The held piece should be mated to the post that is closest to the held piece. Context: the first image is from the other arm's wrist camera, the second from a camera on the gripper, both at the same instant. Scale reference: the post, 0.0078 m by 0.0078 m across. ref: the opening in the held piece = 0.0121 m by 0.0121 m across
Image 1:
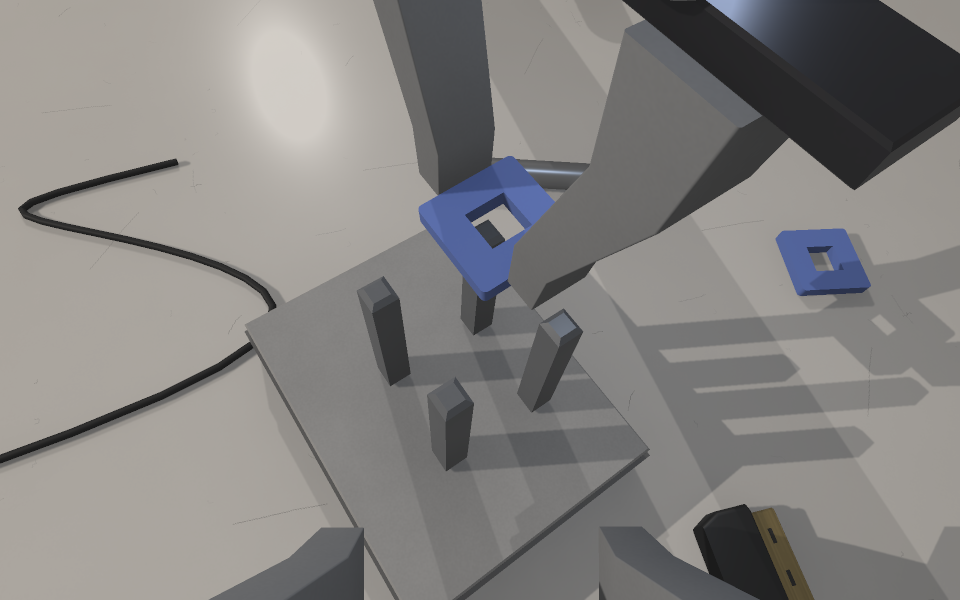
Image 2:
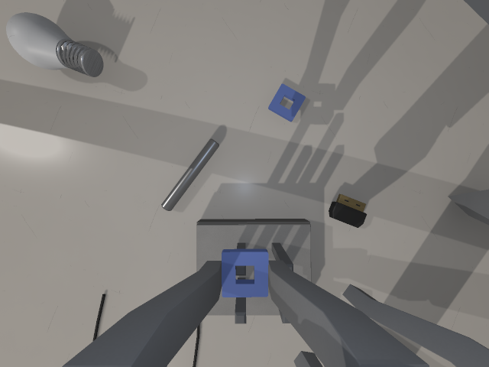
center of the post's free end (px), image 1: [485, 232]
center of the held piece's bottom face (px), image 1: [497, 230]
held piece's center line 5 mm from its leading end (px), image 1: [498, 220]
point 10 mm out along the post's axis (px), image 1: [487, 209]
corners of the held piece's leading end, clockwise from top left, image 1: [418, 219], [510, 166], [579, 242], [483, 303]
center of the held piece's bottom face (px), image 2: [244, 270]
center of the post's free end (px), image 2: [240, 270]
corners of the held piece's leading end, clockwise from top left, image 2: [222, 248], [267, 248], [267, 292], [222, 292]
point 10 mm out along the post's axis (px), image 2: [239, 277]
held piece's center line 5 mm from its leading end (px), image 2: [245, 274]
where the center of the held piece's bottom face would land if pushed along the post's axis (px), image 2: [244, 268]
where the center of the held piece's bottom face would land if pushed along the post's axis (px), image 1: [496, 238]
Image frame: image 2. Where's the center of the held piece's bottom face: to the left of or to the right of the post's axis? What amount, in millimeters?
3 mm right
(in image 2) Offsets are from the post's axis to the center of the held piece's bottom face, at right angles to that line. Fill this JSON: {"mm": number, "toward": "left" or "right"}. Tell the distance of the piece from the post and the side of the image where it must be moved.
{"mm": 3, "toward": "left"}
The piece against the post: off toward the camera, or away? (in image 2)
toward the camera
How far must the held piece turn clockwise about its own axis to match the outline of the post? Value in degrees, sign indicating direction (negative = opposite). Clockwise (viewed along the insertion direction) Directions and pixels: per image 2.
0
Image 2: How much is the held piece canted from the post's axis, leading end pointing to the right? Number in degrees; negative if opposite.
-1
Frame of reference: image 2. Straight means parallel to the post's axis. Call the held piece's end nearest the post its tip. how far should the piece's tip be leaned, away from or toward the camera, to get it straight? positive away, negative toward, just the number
+4°
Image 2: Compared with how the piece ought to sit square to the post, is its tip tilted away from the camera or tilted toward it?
Toward it
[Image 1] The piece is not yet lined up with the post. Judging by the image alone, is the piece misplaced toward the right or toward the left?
Toward the right
